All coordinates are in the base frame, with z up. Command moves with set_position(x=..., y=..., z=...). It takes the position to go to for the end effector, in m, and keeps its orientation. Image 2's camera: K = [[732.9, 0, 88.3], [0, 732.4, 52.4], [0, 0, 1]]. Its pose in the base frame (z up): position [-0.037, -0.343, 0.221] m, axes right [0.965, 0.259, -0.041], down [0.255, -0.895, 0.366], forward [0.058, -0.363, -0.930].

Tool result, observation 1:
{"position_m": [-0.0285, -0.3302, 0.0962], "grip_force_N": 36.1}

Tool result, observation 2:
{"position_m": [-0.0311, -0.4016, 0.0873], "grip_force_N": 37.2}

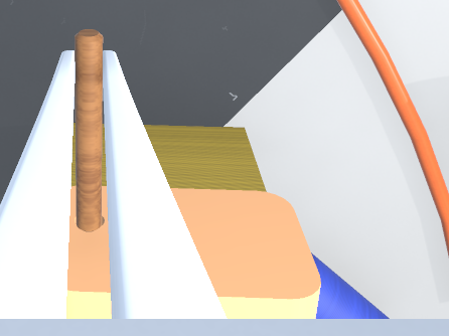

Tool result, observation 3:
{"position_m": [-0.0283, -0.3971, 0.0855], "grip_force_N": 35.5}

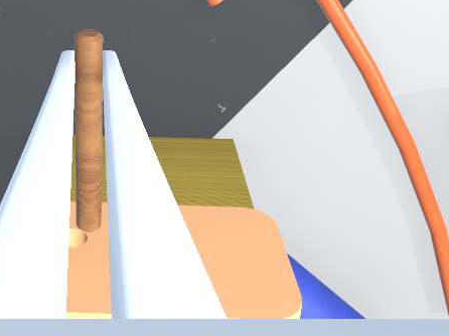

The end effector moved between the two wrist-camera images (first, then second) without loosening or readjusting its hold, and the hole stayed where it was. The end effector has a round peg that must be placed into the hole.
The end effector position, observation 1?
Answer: [-0.0285, -0.3302, 0.0962]
